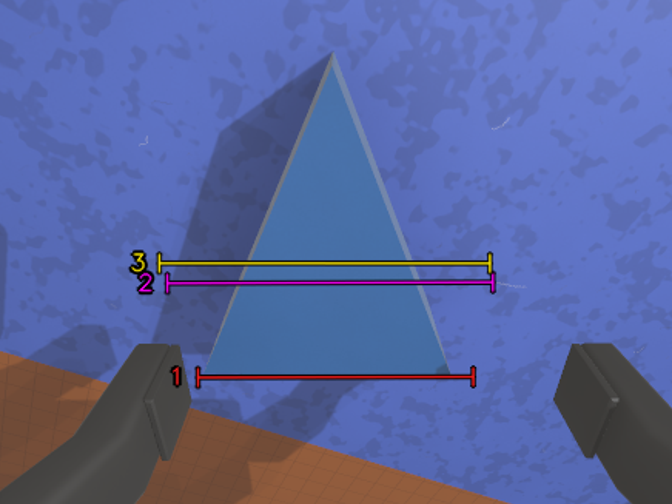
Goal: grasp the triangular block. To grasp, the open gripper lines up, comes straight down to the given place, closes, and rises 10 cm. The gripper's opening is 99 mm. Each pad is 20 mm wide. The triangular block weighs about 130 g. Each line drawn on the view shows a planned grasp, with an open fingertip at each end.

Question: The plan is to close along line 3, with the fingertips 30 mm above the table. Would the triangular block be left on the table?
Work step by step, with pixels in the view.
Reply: Open fingertips: [159, 263] and [489, 263]
Way in: clear.
The fingers overlap it by 13 mm from their tips.
Width at the pads: 56 mm
Once gripped, the pads press on it about 25° from head-on.
Weight: about 130 g
Center of mass: [330, 259], 3 mm horizontally from the middle of where it's gripped
The pads can hold that.
Answer: No
